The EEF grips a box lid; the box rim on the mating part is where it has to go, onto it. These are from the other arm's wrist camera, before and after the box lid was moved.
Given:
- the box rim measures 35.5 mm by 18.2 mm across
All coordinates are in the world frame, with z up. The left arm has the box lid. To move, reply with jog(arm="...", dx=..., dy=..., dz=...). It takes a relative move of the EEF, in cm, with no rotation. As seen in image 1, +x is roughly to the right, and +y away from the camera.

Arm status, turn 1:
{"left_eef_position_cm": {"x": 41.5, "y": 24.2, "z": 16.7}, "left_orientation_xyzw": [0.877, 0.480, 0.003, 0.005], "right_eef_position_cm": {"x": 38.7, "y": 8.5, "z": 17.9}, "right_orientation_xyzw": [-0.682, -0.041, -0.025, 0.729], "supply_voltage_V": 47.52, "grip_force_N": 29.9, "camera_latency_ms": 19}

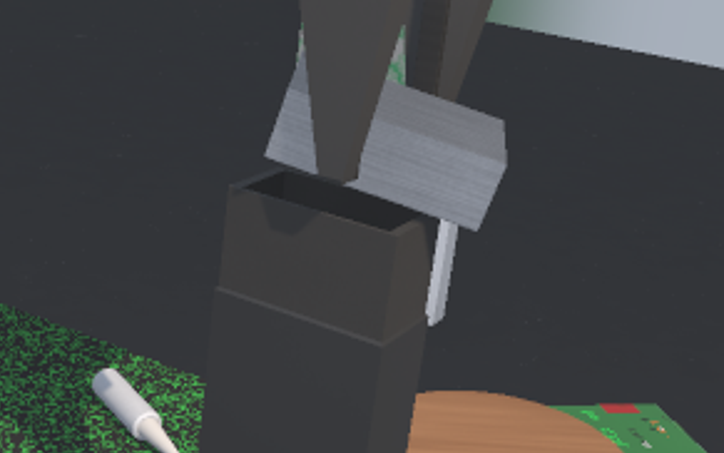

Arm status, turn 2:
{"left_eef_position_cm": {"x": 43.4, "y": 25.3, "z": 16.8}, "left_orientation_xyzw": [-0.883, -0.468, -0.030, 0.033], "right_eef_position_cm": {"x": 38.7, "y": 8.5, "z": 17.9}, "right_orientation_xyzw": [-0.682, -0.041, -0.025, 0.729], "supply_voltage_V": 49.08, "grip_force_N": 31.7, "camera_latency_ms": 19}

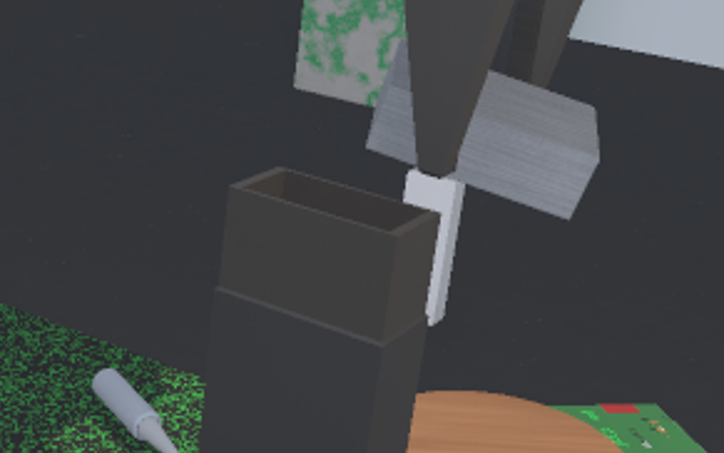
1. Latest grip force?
31.7 N
